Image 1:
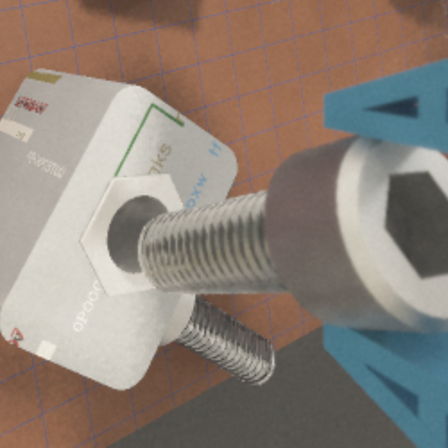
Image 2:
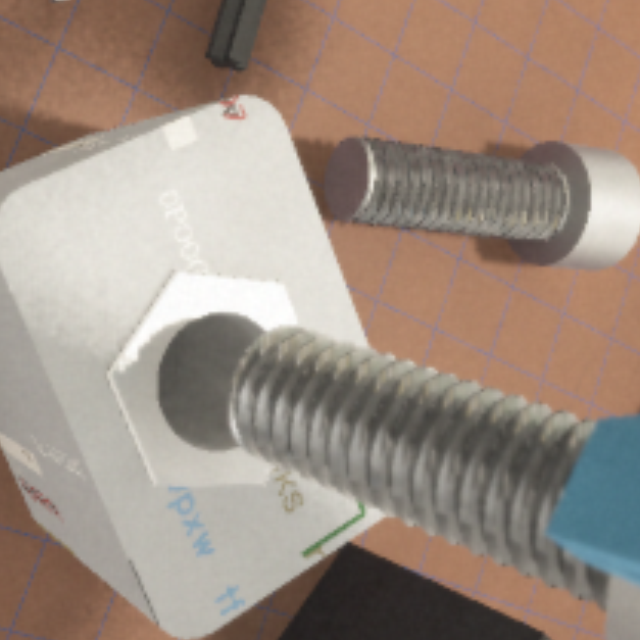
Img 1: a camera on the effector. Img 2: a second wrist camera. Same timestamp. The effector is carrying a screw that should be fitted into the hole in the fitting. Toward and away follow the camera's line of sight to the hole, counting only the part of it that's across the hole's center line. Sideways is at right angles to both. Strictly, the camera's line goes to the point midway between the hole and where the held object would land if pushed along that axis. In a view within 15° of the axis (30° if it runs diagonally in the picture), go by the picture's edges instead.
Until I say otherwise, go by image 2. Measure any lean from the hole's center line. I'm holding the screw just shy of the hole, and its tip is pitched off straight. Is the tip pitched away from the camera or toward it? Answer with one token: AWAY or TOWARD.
TOWARD

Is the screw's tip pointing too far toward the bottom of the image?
No
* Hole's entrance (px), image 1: (140, 234)
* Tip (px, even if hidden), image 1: (169, 252)
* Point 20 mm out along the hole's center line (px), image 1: (195, 265)
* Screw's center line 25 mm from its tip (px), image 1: (243, 244)
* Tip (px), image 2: (271, 388)
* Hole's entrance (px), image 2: (221, 381)
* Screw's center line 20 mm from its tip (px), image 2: (416, 443)
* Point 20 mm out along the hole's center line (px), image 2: (303, 403)
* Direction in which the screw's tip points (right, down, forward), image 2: [-0.71, -0.18, 0.68]
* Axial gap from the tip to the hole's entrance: 12.1 mm
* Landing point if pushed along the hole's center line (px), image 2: (224, 376)
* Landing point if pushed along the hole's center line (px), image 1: (137, 234)
